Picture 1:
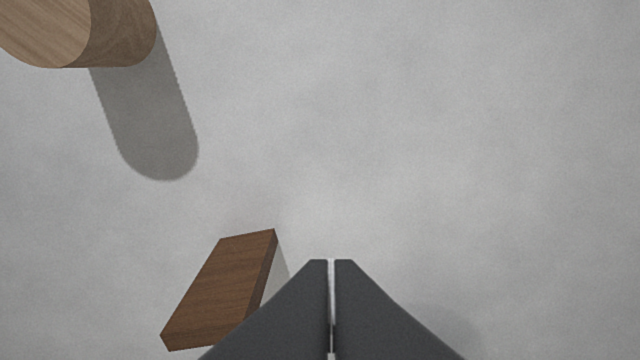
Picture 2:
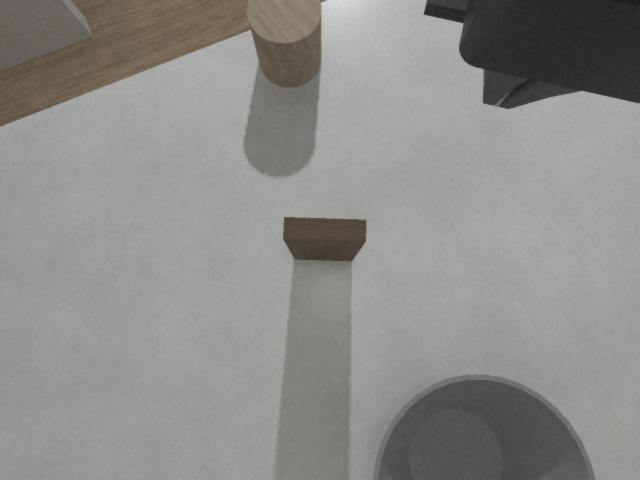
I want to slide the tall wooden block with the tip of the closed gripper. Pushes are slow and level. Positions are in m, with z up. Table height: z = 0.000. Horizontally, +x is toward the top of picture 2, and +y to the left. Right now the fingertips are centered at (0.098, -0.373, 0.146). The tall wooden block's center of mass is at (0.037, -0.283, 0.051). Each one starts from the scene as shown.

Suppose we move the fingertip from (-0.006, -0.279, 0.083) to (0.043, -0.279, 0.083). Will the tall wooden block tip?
Yes.

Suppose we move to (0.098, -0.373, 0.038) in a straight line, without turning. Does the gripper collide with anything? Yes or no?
No

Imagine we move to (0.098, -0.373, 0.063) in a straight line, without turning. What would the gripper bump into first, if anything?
Nothing
